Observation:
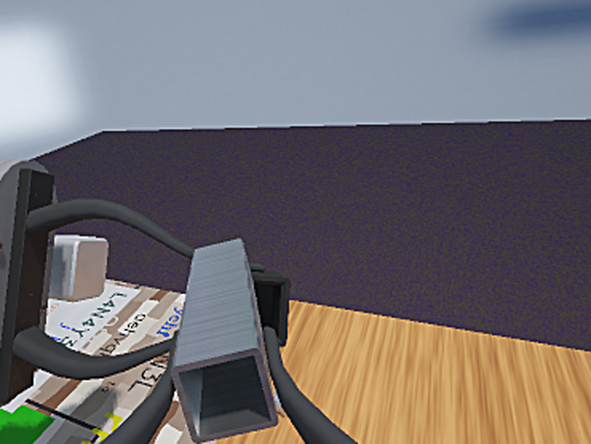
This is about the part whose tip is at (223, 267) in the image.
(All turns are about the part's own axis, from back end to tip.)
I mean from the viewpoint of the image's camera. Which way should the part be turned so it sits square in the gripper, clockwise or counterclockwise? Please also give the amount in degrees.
clockwise, 13.4 degrees
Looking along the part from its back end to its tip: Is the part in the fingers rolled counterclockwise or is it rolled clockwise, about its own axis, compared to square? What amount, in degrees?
counterclockwise, 13.4 degrees
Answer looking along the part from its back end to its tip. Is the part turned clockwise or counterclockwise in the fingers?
counterclockwise
